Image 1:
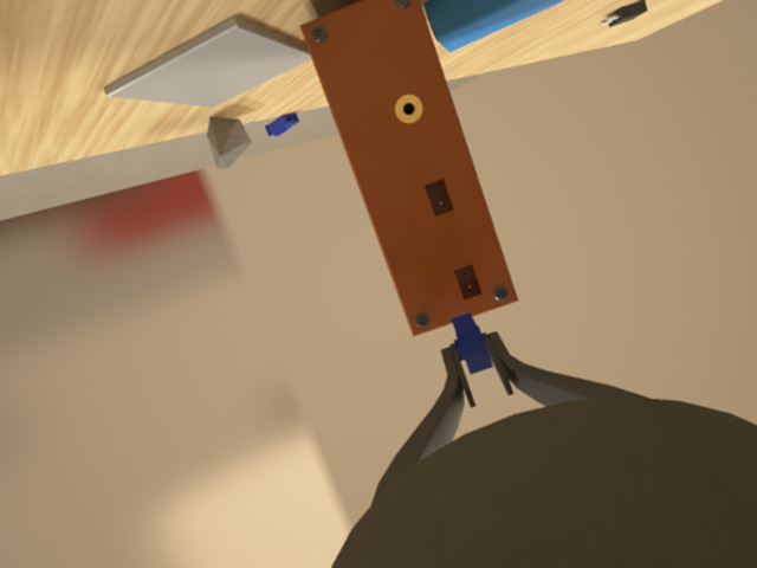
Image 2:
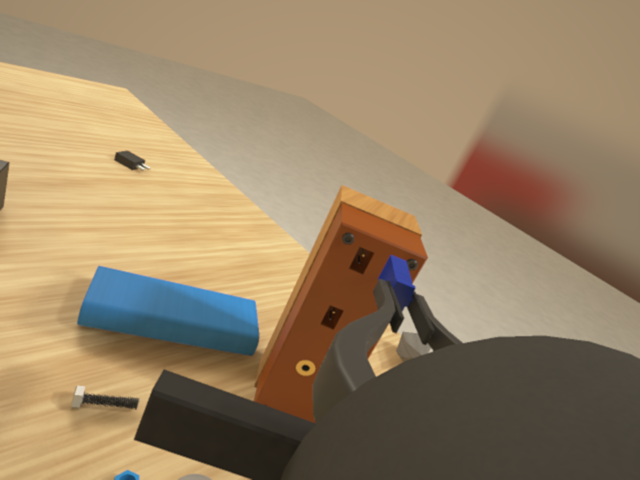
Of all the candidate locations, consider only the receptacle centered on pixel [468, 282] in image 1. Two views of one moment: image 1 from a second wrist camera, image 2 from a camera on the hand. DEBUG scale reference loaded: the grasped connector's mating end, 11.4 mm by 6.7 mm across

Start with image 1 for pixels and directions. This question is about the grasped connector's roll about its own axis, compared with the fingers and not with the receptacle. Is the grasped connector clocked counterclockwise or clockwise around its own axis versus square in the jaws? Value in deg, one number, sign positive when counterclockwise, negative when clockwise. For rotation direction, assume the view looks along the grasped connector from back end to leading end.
1

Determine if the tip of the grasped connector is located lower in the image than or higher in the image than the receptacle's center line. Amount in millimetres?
Lower, 13 mm

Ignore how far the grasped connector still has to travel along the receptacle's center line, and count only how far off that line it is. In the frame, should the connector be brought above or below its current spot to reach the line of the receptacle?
Above

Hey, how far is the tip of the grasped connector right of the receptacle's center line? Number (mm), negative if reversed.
-3

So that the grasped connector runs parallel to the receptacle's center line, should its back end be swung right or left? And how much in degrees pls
0°

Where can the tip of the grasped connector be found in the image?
(465, 331)

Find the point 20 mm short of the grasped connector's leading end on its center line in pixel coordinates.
(473, 348)

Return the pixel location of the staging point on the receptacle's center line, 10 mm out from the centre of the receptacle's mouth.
(471, 287)

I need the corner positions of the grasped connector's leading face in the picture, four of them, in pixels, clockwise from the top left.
(450, 318), (469, 312), (481, 343), (462, 349)

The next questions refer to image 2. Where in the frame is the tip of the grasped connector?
(391, 269)

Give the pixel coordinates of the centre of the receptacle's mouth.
(361, 260)

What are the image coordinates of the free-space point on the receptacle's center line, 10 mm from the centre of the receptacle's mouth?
(362, 271)

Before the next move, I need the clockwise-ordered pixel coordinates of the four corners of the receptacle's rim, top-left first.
(359, 246), (374, 252), (363, 274), (348, 268)

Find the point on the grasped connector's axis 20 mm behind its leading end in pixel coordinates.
(397, 295)

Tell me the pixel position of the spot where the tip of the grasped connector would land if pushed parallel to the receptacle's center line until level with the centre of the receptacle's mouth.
(387, 246)

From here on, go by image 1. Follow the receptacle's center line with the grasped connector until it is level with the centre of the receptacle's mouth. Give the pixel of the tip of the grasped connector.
(459, 315)

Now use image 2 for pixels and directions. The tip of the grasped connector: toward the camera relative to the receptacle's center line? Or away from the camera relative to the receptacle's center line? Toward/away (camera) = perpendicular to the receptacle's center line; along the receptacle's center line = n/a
Toward

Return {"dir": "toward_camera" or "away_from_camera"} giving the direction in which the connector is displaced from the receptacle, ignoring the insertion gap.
{"dir": "toward_camera"}
